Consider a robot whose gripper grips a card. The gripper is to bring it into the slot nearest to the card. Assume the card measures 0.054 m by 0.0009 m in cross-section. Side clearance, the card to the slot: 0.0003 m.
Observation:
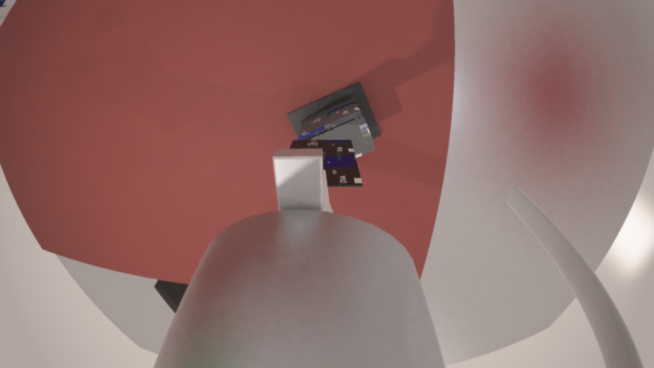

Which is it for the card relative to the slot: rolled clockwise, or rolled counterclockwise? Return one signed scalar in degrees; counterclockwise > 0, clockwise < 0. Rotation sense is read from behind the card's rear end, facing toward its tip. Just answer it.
-24.2
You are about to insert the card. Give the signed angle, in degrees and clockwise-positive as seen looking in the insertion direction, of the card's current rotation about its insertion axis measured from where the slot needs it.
+24.2°
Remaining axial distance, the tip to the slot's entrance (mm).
Can't tell exactly from this far: probably 21 to 47 mm. A closer look would help.
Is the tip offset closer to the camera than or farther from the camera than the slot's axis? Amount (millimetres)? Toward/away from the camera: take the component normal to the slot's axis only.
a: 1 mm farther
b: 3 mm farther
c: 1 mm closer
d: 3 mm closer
b
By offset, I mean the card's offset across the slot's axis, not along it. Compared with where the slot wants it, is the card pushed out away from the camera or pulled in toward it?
Pushed out
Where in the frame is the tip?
[322, 140]
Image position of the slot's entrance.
[330, 129]
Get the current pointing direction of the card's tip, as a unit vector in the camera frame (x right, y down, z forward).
[0.01, -0.49, 0.87]
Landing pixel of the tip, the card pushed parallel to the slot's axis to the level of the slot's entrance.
[322, 132]
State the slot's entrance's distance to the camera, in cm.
25.1 cm
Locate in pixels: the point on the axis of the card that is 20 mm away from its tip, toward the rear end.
[321, 147]
